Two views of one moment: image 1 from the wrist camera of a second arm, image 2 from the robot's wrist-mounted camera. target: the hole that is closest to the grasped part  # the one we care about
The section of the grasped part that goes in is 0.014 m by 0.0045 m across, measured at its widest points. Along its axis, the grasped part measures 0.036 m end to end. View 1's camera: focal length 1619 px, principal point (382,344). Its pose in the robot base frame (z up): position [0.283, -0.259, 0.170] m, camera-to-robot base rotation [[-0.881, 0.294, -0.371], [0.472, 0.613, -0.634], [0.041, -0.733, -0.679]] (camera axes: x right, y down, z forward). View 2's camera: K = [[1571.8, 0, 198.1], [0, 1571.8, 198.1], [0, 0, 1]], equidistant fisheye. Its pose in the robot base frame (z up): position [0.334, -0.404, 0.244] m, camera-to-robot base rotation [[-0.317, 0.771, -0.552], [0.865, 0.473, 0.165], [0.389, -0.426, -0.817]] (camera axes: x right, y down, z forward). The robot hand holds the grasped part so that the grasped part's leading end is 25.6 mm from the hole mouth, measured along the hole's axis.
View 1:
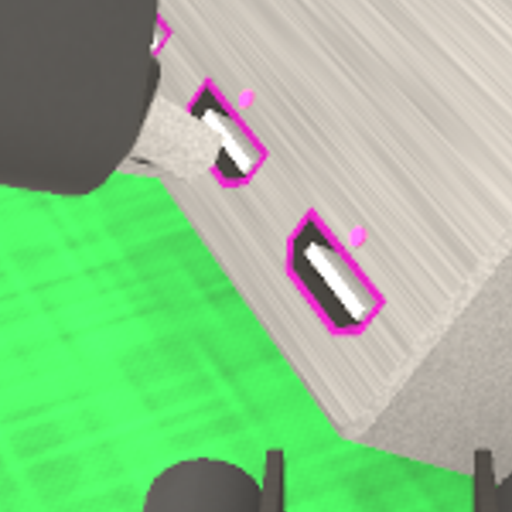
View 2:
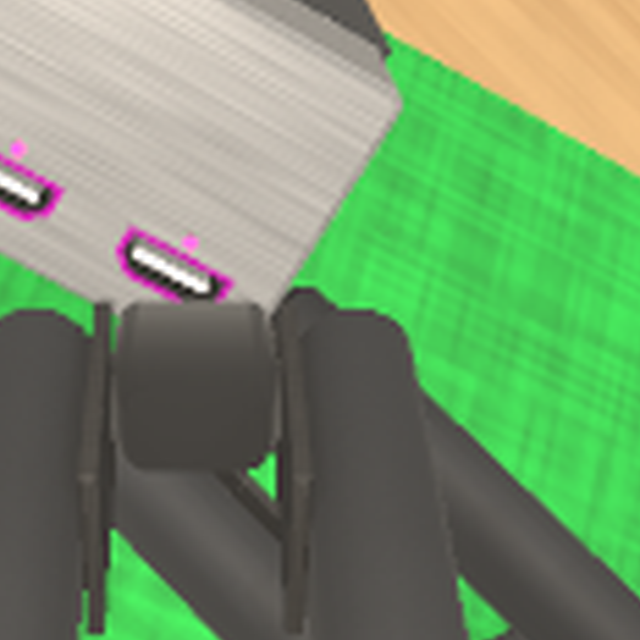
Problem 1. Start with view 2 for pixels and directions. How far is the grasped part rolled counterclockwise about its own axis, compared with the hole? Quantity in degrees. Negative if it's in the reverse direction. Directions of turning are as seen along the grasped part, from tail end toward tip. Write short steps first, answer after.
Across its tip, its midline runs from (133,318) to (251,318)
Matched to the hole, that would run from (141,290) to (243,346)
So it's rolled about 30° counterclockwise
Answer: 30
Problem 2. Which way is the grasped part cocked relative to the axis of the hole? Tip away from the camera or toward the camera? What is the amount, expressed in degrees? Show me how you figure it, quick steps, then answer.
If it were straight, the grasped part would be seen about 23° from end-on
It's seen about 18° from end-on
Its tail end leans 23 - 18 = 5° toward the camera, so its tip points away from the camera
Answer: Away, 5°
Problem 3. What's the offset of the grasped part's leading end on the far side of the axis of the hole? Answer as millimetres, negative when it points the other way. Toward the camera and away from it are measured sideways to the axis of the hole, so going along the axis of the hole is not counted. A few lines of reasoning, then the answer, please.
View 2: tip at (192,318), hole at (170,273)
View 1: tip at (165,154), hole at (328,278)
Let g be the gap along the axis, d the offset away from view 2's camera, and s the offset to the right in view 2
s ≈ 2.9 mm
In view 2 it looks 5.3 mm out along the axis: 0.37 g + 0.93 d - 0.02 s = 5.3
In view 1 it looks 17.0 mm out along the axis: 0.73 g - 0.07 d - 0.68 s = 17.0
Solving: g = 25.6 mm, d = -4.4 mm
Answer: -4.4
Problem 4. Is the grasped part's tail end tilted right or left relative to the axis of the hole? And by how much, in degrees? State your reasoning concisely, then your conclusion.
Tip at (192,318)
30 mm back along its center line: (196,409)
If it were straight, that would be at (192,436)
The difference has a component of 3.5 px right
At about 9.95 px/mm, that's 3.5 / 9.95 = 0.4 mm
Its tail end leans asin(0.4 / 30) = 1° that way, so its tip points left
Answer: Right, 1°
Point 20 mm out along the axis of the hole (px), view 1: (177,219)
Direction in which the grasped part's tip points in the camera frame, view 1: [0.61, 0.33, 0.72]
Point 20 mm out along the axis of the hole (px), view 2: (168,333)
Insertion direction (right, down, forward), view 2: [0.00, -0.33, 0.95]
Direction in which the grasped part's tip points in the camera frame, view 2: [-0.02, -0.23, 0.97]
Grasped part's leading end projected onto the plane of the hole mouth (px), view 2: (193,242)
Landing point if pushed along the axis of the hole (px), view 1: (361,238)
